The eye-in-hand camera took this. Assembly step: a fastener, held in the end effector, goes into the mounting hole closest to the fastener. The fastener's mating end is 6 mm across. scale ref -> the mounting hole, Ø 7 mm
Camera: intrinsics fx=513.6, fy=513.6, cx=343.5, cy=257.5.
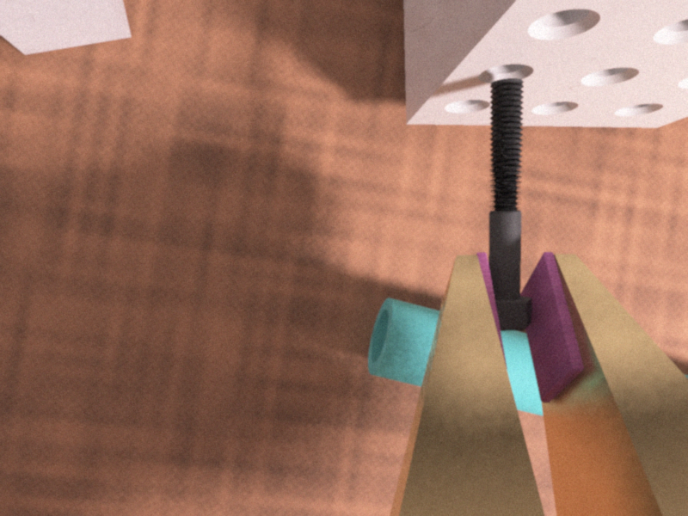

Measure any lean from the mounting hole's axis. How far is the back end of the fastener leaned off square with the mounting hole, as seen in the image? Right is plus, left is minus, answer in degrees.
-2°
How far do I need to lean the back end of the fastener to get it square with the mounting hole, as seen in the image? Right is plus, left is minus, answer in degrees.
2°
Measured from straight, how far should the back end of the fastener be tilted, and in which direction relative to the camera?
5°, toward the camera
